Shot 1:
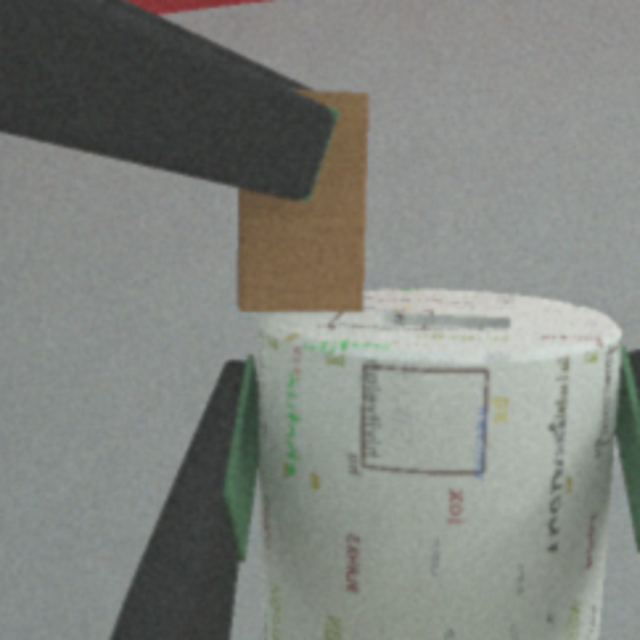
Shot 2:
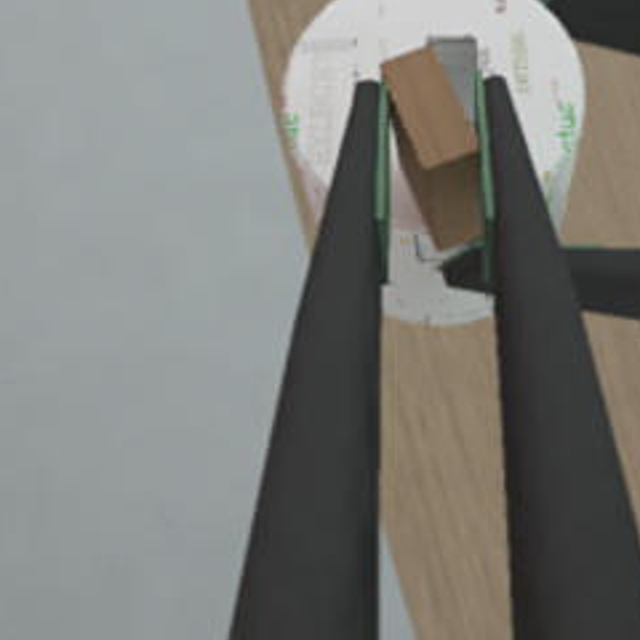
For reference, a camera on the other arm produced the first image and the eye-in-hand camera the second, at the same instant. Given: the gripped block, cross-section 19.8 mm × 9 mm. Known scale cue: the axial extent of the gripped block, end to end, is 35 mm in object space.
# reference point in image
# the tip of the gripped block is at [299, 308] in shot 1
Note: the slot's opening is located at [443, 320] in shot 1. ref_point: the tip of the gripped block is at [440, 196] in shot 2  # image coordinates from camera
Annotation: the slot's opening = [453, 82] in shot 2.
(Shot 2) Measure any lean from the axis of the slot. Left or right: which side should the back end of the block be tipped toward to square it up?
Right
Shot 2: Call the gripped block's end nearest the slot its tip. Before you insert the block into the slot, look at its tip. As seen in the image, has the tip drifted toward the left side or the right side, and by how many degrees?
The right side, 2 degrees
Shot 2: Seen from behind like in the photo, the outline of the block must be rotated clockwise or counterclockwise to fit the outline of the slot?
clockwise
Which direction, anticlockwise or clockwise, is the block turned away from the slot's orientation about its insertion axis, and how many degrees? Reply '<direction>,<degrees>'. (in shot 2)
anticlockwise,20
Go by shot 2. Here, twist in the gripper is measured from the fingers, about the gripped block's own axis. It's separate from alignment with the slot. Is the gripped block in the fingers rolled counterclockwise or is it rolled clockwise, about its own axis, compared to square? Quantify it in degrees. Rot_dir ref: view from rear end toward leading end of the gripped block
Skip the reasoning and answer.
counterclockwise, 20°
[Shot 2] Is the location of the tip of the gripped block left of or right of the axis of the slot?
left
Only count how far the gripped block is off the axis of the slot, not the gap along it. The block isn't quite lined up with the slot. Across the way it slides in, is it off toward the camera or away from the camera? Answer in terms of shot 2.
toward
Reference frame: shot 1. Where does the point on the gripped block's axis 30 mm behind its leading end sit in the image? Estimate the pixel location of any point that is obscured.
[303, 121]
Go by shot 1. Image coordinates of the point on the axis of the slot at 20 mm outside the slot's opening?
[446, 192]
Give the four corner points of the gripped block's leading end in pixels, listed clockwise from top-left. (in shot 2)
[397, 159], [443, 142], [485, 234], [437, 253]
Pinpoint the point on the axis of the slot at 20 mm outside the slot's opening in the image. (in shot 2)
[451, 25]
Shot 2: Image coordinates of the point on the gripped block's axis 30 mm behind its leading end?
[430, 119]
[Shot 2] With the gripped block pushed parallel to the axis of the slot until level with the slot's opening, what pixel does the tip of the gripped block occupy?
[440, 197]
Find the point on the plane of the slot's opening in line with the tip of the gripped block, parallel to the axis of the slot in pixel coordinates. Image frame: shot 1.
[299, 310]
